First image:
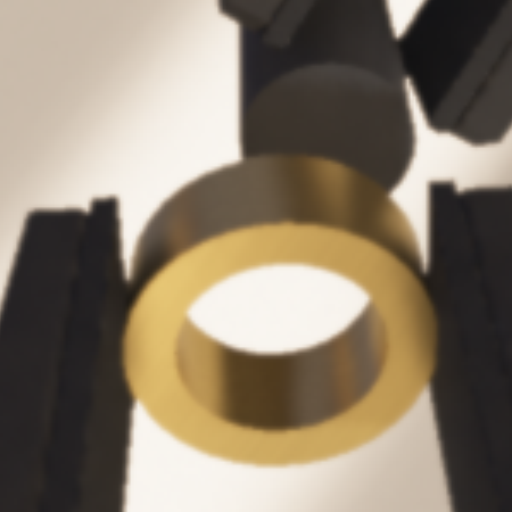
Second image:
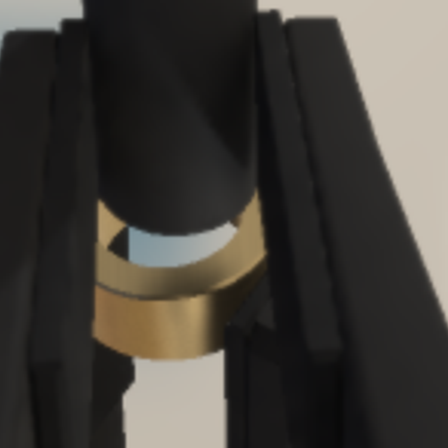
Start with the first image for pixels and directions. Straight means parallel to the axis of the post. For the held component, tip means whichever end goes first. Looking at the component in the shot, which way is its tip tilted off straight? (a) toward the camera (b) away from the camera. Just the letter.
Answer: a
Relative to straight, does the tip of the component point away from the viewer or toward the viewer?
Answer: toward
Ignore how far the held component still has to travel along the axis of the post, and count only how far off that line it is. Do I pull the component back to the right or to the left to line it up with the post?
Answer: right
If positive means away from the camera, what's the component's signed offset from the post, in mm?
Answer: +4.9 mm
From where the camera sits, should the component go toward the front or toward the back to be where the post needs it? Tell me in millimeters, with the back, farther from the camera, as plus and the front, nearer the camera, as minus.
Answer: -4.9 mm
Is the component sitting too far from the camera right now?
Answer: Yes
